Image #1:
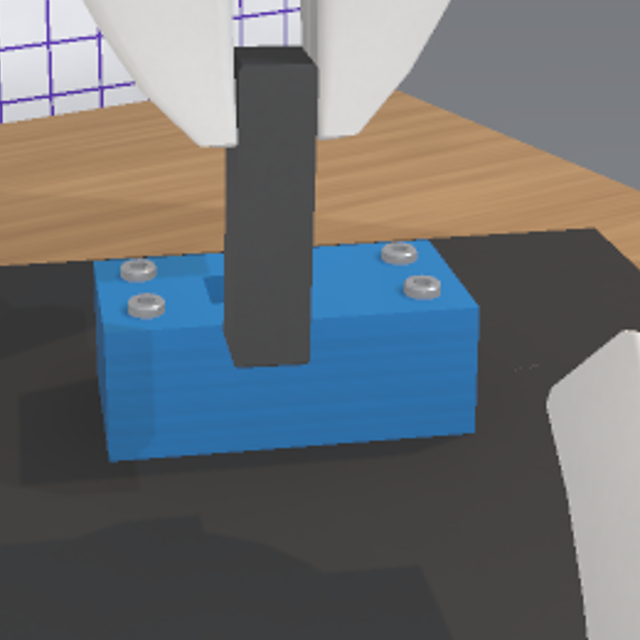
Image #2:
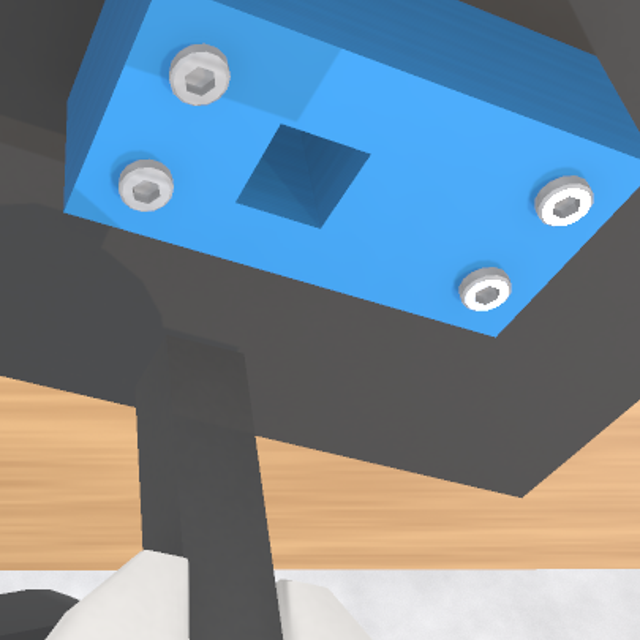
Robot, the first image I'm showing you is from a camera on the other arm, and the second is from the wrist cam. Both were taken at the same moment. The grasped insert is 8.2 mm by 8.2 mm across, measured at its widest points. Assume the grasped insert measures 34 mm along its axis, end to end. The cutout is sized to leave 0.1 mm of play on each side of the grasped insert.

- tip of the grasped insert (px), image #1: (265, 350)
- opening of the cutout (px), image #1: (239, 287)
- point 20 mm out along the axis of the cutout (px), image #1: (238, 136)
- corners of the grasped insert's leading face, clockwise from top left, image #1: (227, 337), (291, 334), (304, 364), (237, 368)
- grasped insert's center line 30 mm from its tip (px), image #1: (271, 89)
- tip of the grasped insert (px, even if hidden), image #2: (188, 367)
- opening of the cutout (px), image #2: (301, 178)
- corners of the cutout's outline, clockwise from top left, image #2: (280, 123), (371, 154), (320, 228), (235, 202)
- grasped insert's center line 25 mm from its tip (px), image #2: (208, 593)
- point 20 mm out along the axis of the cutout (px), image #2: (336, 352)
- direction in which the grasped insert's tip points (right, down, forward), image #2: [-0.03, -0.80, 0.60]
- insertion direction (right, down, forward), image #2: [-0.02, -0.78, 0.62]
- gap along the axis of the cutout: 2 mm
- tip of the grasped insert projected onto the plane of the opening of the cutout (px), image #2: (186, 349)
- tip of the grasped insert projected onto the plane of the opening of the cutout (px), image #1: (265, 370)
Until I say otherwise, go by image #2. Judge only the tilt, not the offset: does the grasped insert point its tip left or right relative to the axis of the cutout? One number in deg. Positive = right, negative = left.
-0.6
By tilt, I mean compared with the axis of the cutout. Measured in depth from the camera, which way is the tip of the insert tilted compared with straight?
Toward the camera
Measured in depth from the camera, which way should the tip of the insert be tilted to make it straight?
Away from the camera
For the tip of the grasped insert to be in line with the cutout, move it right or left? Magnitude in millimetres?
right, 12 mm
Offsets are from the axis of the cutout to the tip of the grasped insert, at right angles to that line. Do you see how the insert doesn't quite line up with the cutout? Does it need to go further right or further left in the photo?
It needs to go further right.
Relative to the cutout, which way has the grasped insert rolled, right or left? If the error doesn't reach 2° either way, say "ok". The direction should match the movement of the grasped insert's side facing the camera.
ok
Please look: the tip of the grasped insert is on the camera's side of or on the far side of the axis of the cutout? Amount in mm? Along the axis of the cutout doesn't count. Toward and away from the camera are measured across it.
far side, 19 mm
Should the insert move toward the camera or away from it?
toward
